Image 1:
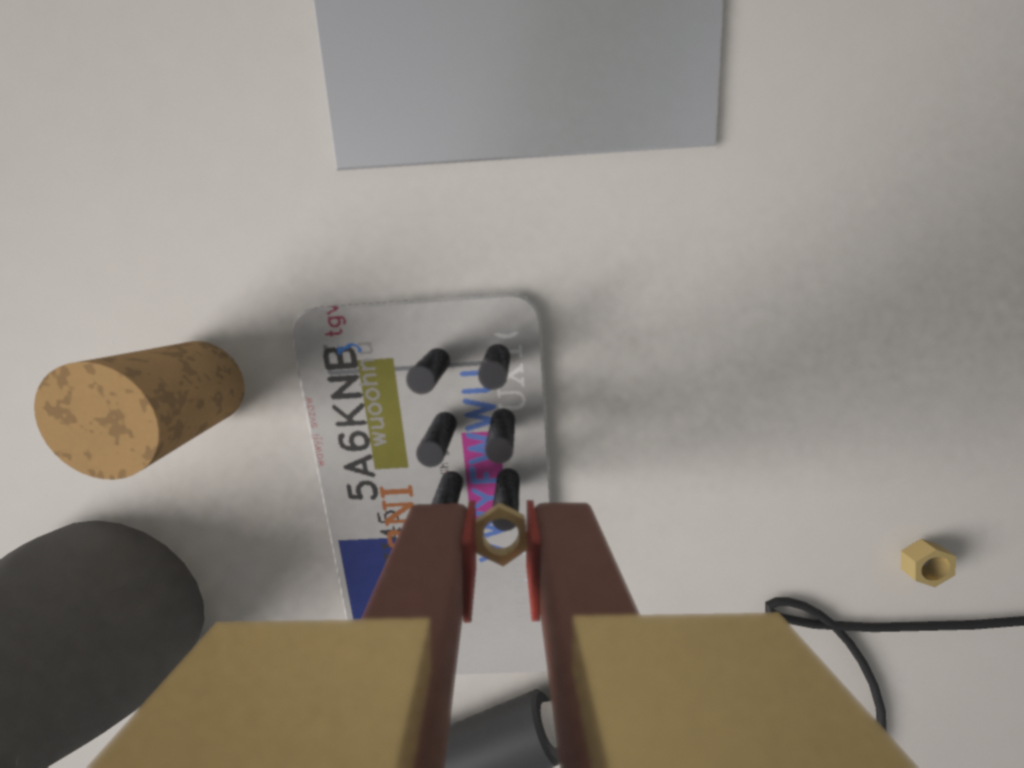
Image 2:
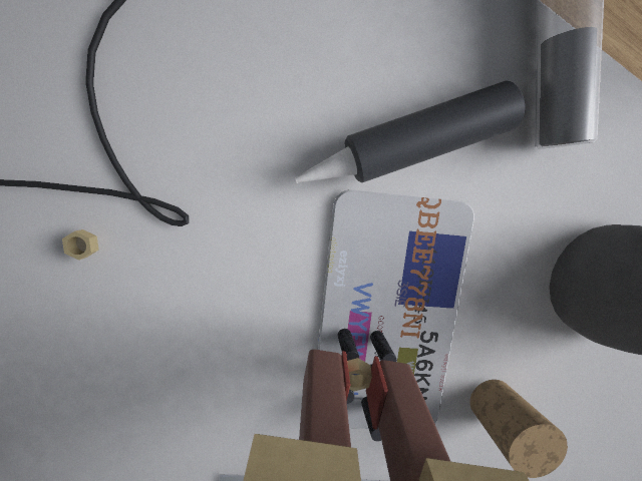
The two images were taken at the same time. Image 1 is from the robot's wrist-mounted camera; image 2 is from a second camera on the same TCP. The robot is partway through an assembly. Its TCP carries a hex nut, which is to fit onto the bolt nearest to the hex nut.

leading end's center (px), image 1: [501, 530]
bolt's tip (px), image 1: [504, 519]
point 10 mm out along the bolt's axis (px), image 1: [502, 547]
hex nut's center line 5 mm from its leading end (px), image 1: [501, 536]
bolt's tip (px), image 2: [352, 358]
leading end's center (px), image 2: [355, 368]
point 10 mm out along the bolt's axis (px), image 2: [357, 374]
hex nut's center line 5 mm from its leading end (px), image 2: [356, 380]
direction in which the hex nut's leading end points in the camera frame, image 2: [0.04, -0.46, 0.89]
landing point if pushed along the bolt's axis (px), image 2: [353, 360]
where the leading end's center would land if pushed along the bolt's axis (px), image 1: [502, 516]

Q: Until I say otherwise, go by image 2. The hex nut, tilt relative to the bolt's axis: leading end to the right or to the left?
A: right

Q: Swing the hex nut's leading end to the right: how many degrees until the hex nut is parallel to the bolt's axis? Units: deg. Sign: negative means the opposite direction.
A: -11

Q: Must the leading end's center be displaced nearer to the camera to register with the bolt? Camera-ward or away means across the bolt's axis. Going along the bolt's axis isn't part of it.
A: yes

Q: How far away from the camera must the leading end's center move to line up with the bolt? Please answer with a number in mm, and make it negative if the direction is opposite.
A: -1

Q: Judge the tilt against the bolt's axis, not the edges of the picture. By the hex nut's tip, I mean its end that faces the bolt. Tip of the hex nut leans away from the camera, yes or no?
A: No

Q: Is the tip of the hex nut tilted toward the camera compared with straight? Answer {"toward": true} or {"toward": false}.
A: {"toward": true}
